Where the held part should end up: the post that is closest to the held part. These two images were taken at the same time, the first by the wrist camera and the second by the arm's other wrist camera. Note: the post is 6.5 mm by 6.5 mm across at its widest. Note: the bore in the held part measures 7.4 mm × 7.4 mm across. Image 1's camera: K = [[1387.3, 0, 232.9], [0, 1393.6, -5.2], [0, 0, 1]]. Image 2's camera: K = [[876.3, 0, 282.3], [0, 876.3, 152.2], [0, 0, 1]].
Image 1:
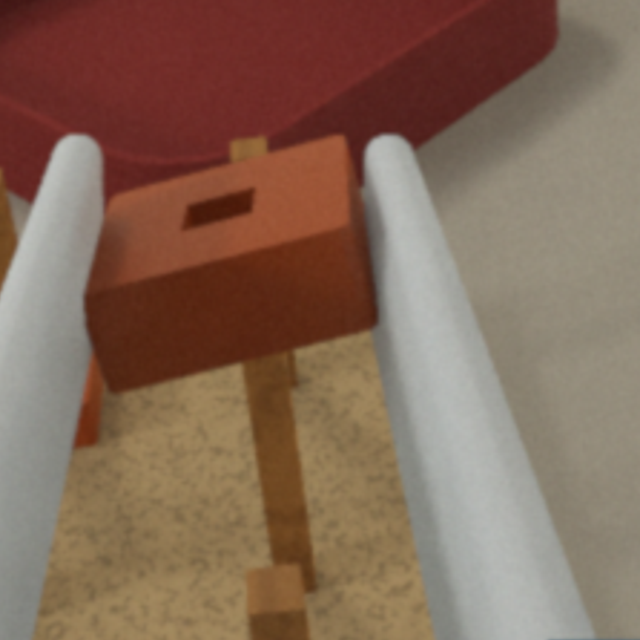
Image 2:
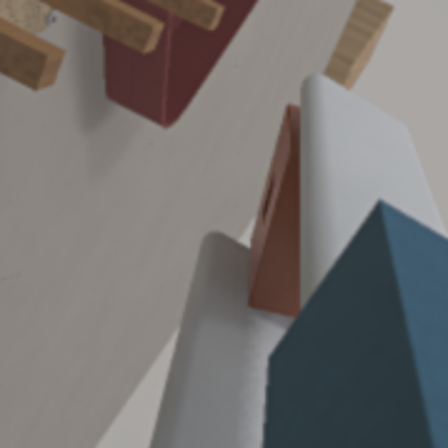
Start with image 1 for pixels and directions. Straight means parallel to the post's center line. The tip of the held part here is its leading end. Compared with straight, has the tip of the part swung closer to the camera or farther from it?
closer

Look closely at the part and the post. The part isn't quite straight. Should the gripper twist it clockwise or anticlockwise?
anticlockwise

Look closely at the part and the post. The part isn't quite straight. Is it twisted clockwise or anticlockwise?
clockwise

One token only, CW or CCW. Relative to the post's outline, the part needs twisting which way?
CCW

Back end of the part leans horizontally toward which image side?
Left

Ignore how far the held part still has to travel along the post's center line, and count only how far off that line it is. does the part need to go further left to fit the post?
yes

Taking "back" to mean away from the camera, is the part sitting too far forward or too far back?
too far forward

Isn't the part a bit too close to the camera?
Yes
